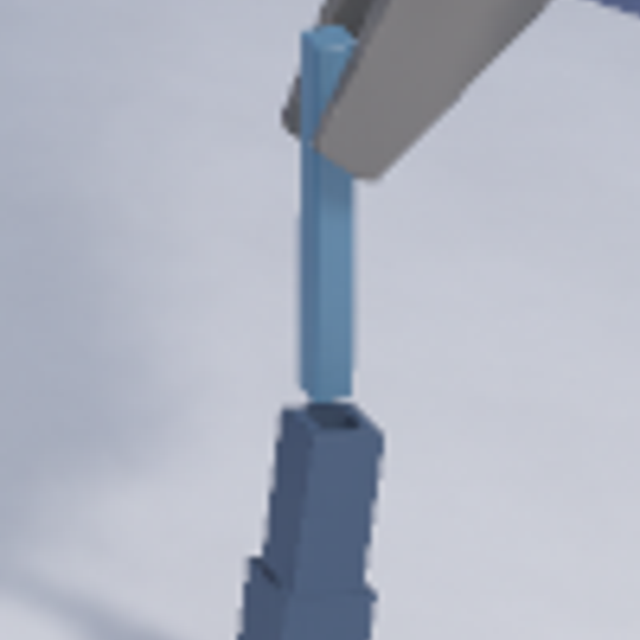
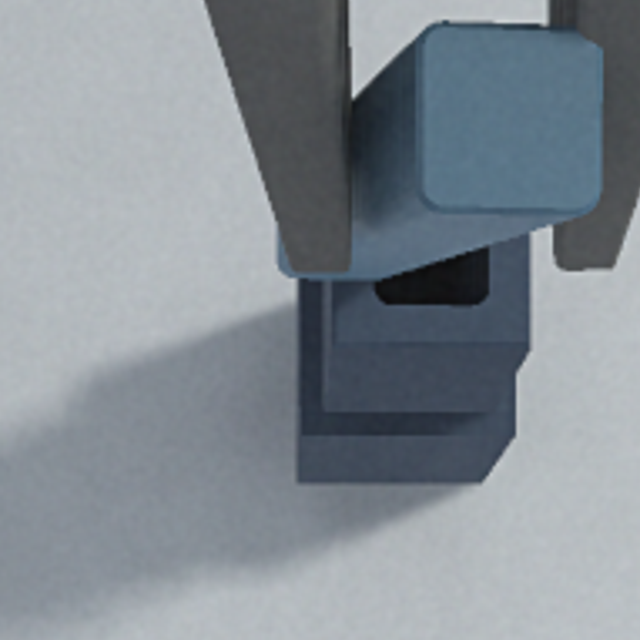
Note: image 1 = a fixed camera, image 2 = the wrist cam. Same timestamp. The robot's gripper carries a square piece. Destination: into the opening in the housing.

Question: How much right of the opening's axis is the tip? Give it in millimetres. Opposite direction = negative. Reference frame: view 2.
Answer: -7.4

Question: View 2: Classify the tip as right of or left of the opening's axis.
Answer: left

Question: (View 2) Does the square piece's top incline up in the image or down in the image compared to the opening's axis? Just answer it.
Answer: down

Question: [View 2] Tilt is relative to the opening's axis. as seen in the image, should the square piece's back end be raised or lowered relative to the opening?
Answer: it should be raised.

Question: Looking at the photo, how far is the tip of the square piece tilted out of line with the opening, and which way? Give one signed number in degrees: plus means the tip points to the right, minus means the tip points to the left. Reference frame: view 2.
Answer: -4.9°

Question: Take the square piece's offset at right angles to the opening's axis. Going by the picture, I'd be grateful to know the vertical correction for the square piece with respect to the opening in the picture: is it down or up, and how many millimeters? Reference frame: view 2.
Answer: Down, 1.3 mm

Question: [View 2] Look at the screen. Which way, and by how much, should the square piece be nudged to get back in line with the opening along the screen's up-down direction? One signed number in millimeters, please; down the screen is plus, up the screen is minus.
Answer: +1.3 mm
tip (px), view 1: [325, 392]
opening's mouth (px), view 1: [333, 418]
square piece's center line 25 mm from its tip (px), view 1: [326, 275]
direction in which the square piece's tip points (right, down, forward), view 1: [-0.07, 0.80, 0.60]
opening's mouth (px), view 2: [431, 248]
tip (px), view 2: [334, 221]
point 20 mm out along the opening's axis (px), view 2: [450, 183]
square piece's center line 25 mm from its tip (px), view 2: [376, 196]
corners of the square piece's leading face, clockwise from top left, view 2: [276, 161], [391, 164], [390, 280], [276, 278]
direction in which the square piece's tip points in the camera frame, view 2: [-0.18, -0.08, 0.98]
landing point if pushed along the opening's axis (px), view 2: [333, 228]
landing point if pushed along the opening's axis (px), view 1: [324, 403]

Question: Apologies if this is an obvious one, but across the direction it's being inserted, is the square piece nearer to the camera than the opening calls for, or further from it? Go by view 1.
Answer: further

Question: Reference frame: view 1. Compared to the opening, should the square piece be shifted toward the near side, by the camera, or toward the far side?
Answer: Toward the near side, 7.2 mm.

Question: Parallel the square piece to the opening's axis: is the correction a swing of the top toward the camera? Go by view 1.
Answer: no

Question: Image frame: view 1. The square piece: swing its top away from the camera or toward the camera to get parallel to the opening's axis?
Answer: away
